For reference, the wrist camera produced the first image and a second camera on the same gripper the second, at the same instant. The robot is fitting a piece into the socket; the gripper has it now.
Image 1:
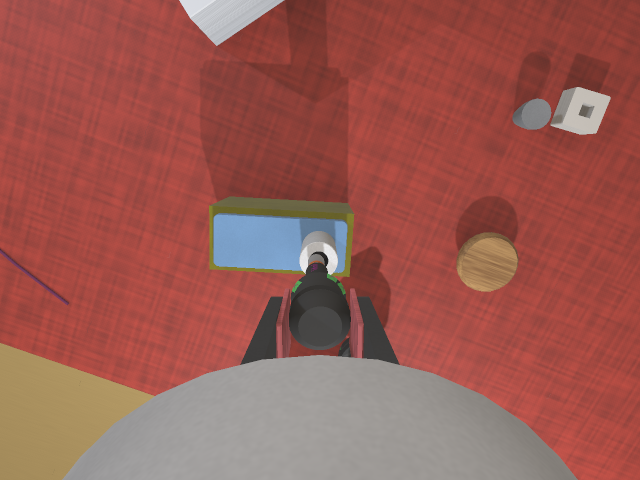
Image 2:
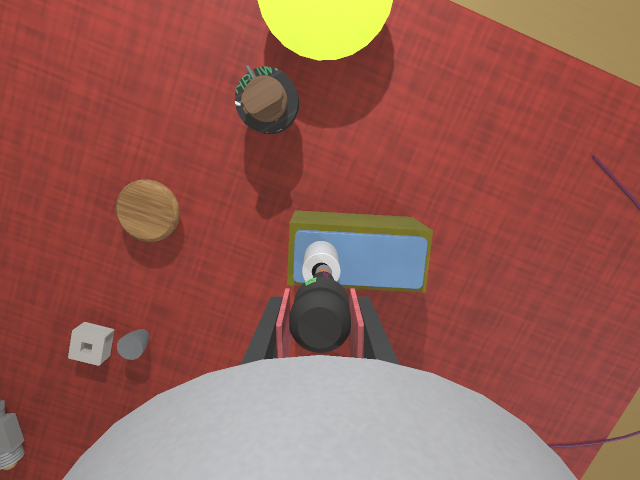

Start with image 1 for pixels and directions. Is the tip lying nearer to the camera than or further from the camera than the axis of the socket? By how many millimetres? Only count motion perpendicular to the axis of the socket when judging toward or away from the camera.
0.2 mm further
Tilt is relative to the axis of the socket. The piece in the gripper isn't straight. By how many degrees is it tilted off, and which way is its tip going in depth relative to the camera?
2°, tip toward the camera
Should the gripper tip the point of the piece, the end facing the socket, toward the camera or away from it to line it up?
Away from it
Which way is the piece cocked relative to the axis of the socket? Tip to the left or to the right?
Left
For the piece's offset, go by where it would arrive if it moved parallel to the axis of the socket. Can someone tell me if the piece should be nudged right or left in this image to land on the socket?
It should be nudged right.
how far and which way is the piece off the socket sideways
1.5 mm left
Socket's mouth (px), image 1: (318, 260)
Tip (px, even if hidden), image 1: (316, 261)
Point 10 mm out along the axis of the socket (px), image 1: (318, 265)
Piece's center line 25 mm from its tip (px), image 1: (317, 276)
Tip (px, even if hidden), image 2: (323, 272)
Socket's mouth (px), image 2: (321, 271)
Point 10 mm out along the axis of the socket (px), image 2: (321, 277)
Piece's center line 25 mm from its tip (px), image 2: (322, 284)
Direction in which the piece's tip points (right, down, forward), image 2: [0.03, -0.18, 0.98]
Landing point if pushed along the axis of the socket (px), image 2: (323, 271)
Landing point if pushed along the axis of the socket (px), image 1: (316, 261)
